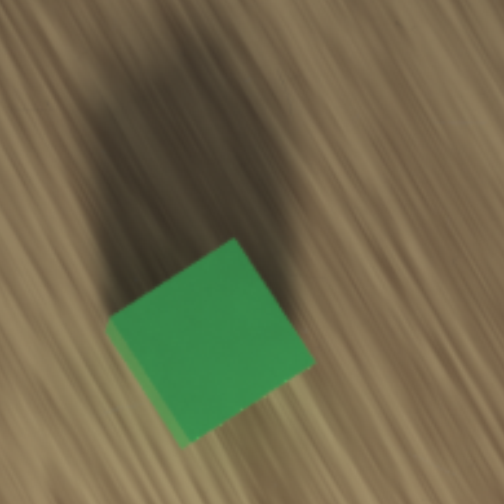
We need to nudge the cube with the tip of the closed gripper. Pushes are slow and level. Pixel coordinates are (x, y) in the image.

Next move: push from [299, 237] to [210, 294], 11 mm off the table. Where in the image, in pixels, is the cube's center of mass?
[207, 346]

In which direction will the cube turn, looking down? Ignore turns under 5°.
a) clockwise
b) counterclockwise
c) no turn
b
